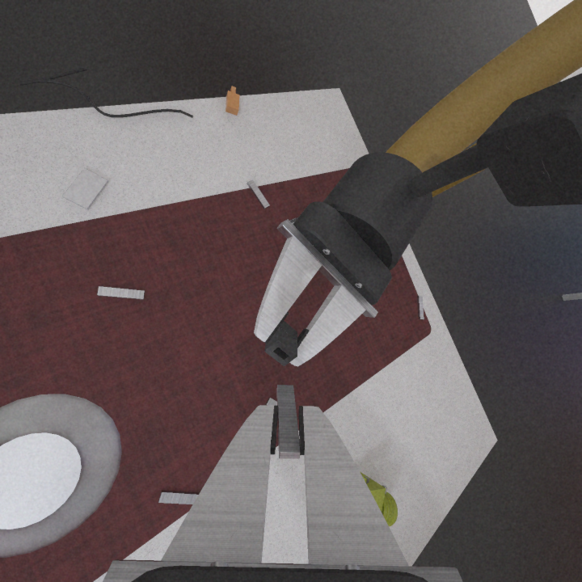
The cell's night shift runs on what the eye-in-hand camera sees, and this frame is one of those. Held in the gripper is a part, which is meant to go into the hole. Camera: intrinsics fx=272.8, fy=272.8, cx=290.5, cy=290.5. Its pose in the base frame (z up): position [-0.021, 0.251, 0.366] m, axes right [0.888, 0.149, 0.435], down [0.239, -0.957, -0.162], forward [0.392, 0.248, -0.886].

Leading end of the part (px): [285, 387]
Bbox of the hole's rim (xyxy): [272, 347, 289, 360]
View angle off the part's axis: 43 deg
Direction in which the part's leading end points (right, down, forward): [-0.07, -0.39, 0.92]
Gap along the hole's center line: 18 mm
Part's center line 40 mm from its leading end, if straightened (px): [282, 458]
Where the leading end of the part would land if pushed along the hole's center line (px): [285, 364]
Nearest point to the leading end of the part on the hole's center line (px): [279, 375]

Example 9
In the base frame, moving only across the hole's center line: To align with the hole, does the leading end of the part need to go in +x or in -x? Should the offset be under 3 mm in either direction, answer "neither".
-x

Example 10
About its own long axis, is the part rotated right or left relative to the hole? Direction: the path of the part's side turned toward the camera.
Left

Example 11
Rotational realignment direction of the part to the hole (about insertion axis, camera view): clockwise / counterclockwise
clockwise

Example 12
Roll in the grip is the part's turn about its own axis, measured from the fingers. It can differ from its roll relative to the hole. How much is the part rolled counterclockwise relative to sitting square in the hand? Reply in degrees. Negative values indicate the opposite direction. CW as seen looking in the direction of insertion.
-6

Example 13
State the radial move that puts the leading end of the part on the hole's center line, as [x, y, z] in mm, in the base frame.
[-6.0, 6.0, 3.7]

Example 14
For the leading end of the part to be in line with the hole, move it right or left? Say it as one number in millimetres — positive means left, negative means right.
+3

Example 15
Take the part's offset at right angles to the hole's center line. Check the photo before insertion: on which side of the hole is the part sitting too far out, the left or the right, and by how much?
The right, 3 mm

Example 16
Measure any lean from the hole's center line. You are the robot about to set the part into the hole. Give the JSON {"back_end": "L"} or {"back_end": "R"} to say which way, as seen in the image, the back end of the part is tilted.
{"back_end": "R"}

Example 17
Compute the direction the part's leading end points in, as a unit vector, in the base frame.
[0.20, 0.59, -0.78]

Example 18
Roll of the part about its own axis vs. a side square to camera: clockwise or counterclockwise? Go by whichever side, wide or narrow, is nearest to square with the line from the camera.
Clockwise

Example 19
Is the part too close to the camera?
No.

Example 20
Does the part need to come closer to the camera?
Yes.

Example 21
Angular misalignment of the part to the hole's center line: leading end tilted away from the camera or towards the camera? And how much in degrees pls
Away, 5 deg

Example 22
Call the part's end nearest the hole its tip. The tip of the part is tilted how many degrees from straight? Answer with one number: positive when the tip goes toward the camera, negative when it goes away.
-5°
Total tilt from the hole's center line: 7 deg
